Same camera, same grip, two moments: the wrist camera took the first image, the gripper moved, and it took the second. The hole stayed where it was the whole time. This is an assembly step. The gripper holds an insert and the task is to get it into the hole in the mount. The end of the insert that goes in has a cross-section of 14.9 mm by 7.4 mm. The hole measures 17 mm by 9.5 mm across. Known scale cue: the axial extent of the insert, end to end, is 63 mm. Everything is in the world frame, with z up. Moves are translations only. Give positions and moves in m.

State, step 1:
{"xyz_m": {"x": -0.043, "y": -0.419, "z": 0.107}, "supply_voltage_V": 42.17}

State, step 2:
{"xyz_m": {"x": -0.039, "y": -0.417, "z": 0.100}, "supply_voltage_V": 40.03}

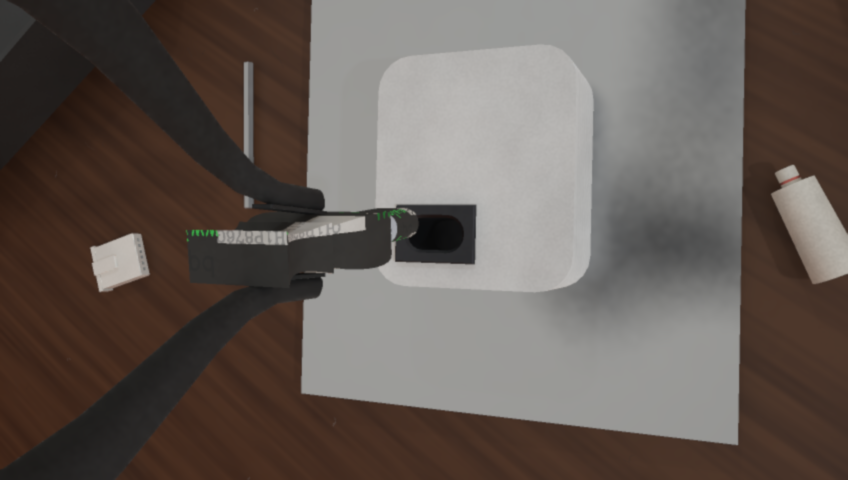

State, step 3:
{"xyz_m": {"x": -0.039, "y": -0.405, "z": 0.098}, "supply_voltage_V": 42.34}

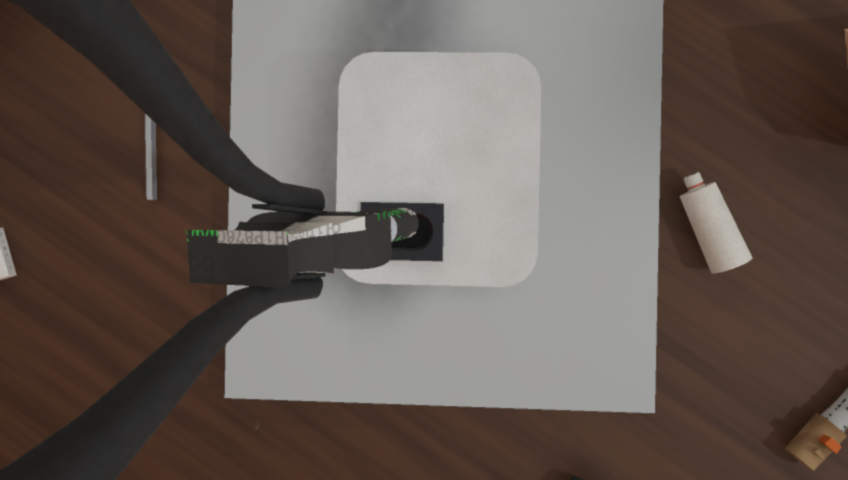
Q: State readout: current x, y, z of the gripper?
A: {"x": -0.039, "y": -0.405, "z": 0.098}
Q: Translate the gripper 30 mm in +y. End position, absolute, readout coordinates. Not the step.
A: {"x": -0.039, "y": -0.375, "z": 0.098}
